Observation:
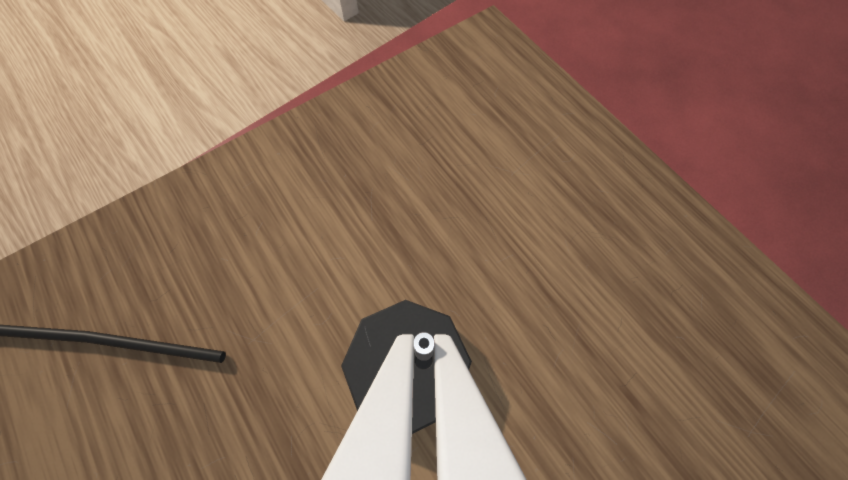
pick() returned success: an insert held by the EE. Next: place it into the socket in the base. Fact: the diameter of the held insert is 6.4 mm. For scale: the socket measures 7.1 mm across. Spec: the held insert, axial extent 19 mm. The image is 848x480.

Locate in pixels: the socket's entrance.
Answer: (423,359)

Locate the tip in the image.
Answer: (423,350)

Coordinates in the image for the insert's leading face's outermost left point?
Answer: (414,350)

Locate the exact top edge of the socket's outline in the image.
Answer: (423,350)

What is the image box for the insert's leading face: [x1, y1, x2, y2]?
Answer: [414, 341, 433, 360]

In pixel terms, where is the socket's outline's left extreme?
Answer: (415,359)

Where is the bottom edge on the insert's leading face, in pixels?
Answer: (423,360)

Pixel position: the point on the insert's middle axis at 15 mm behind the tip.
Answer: (424,345)

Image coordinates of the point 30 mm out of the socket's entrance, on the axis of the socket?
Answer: (423,350)

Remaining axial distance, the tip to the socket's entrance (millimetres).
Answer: Unclear from nearly end-on: about 15 to 33 mm. A look from the side would settle it.

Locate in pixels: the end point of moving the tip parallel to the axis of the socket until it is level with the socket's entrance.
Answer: (423,359)

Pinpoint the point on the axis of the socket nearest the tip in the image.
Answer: (423,351)
